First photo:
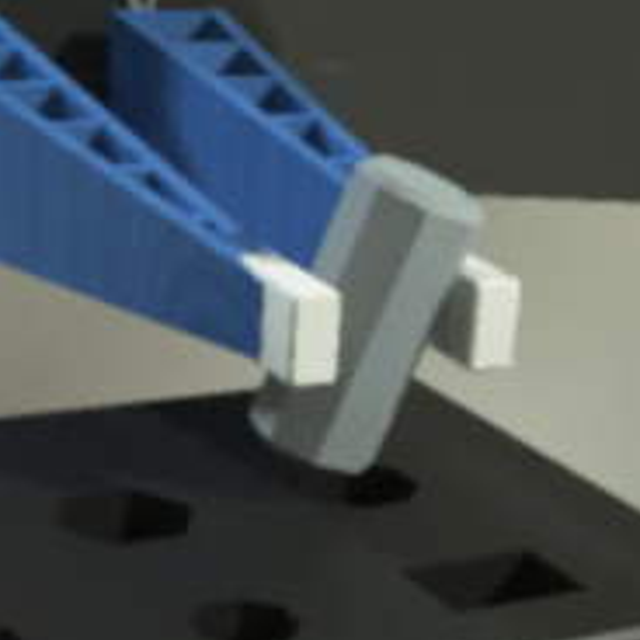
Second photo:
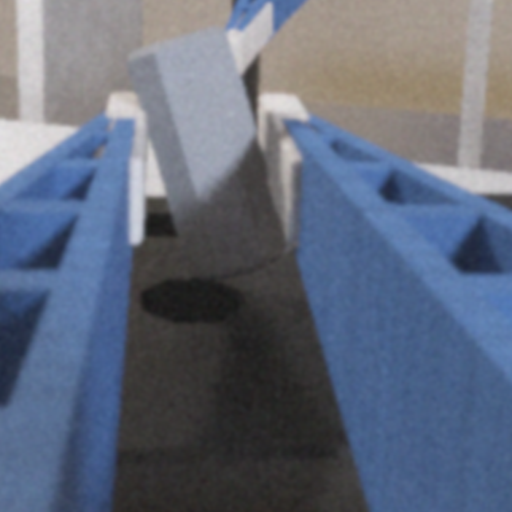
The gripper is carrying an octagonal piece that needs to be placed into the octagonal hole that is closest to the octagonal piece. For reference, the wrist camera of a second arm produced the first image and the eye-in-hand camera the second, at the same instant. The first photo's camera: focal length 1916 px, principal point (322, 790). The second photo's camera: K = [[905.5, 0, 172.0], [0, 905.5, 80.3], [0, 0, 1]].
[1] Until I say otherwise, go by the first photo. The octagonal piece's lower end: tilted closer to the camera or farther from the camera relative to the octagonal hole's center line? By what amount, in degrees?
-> 0°
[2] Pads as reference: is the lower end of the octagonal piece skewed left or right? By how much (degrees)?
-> Left, 17°
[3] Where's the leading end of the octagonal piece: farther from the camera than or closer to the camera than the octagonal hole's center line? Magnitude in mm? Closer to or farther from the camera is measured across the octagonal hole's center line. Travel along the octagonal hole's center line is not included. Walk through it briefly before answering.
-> The first photo: lower end at (307, 446), octagonal hole at (355, 483)
The second photo: lower end at (241, 263), octagonal hole at (192, 299)
Let g be the gap along the axis, d the offset away from the first photo's camera, and s the offset to the right in the first photo
s ≈ -6.1 mm
In the first photo it looks 3.9 mm out along the axis: 0.93 g + 0.36 d = 3.9
In the second photo it looks 5.2 mm out along the axis: 0.91 g - 0.38 d + 0.18 s = 5.2
Solving: g = 5.5 mm, d = -3.4 mm
So: Closer, 3.4 mm
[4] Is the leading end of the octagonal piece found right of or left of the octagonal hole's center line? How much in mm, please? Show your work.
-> Lower end at (307, 446), octagonal hole at (355, 483)
Gap along the axis ≈ 5.5 mm
Pushed straight in, it lands at (304, 490)
Its miss has a component of 50.1 px left
Scale that way ≈ 8.15 px/mm
Offset = 50.1 / 8.15 = 6.1 mm
So: Left, 6.1 mm
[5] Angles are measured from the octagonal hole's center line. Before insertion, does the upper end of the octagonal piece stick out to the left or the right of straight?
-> right
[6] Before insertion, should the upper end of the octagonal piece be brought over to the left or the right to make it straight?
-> left
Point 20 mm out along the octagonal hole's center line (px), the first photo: (367, 323)
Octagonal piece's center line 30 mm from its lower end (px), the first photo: (410, 215)
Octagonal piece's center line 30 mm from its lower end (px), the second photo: (182, 65)
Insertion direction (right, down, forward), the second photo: [-0.01, 0.98, 0.20]
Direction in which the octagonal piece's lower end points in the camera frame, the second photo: [0.29, 0.96, 0.03]
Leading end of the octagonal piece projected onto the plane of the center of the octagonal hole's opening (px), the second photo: (240, 299)
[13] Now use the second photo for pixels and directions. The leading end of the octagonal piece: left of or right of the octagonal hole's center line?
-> Right
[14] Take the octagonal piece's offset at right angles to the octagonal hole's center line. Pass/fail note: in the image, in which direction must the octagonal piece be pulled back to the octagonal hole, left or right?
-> Left
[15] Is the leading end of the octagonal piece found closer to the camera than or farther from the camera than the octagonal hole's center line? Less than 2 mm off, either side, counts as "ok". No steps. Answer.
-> ok
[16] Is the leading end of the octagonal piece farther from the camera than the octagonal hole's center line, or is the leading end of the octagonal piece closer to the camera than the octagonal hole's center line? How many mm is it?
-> Farther, 0.7 mm
